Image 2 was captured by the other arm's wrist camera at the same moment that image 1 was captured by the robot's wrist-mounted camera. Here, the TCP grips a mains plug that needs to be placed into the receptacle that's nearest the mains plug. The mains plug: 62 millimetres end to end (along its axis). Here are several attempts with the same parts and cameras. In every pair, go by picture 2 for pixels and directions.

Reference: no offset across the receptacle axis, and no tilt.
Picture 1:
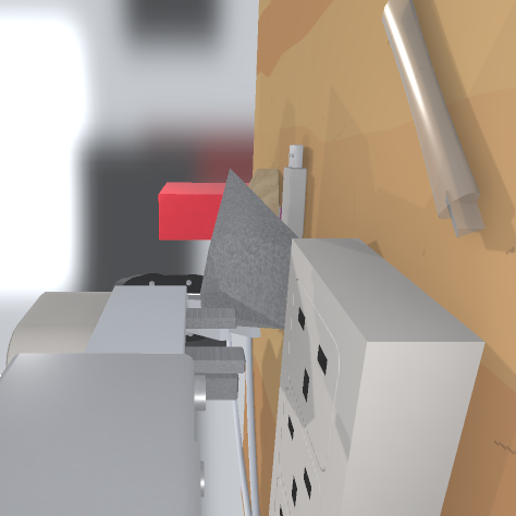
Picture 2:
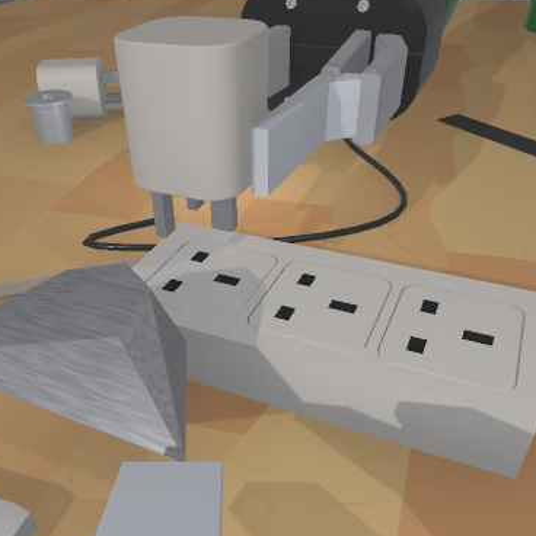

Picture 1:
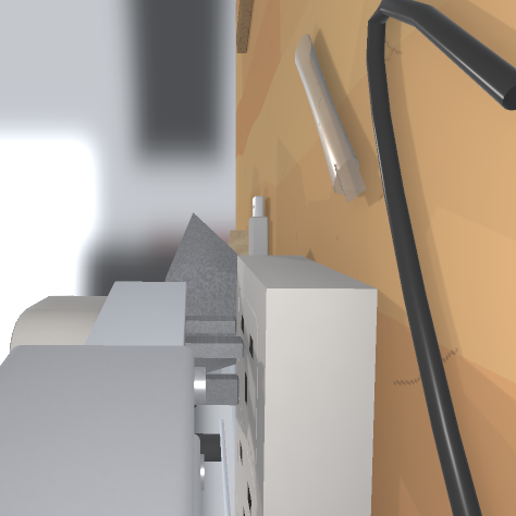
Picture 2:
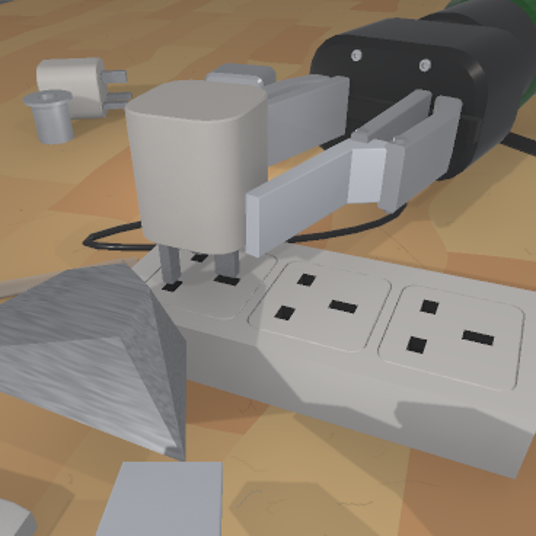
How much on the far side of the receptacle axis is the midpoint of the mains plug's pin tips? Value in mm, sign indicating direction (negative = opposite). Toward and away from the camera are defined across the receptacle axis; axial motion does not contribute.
0.2

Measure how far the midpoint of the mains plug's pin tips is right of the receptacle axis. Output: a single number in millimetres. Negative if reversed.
0.2
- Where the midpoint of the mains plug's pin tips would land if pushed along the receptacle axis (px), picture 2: (209, 275)
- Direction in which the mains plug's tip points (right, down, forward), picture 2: [0.03, 0.78, 0.62]
